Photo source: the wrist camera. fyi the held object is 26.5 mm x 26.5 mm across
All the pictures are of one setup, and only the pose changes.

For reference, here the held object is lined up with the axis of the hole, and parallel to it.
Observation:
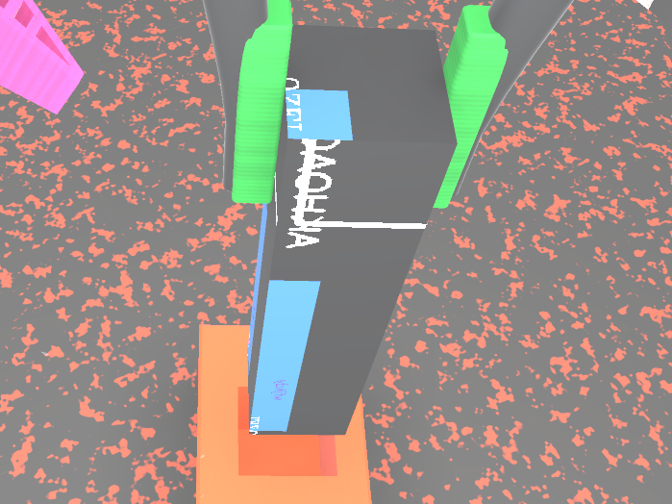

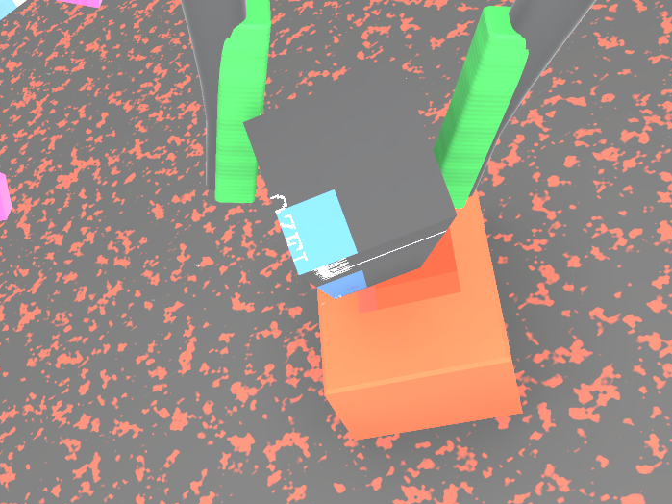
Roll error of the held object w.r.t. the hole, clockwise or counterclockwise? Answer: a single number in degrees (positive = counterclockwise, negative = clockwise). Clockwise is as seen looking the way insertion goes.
11
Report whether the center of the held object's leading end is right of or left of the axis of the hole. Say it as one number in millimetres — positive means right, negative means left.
-9.1
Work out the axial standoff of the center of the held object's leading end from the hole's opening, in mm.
10.7 mm

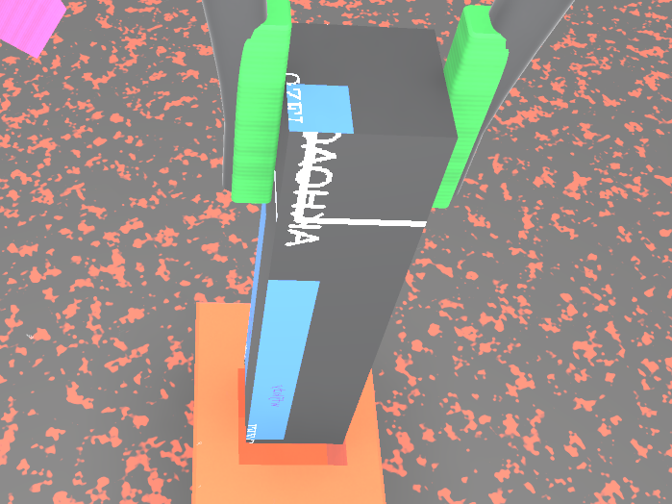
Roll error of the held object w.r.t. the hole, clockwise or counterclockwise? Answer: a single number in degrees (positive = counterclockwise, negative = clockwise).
0
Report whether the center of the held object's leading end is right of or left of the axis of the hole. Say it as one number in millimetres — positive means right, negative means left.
-0.6
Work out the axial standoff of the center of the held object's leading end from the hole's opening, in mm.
4.7 mm

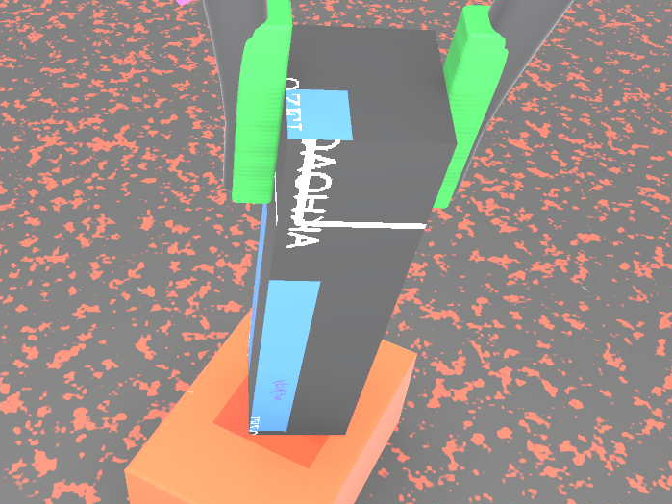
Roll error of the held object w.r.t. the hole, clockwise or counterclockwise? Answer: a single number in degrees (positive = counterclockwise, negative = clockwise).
31
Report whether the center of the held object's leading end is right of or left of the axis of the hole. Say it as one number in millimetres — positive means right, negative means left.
2.3
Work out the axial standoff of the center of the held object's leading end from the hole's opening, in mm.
3.0 mm
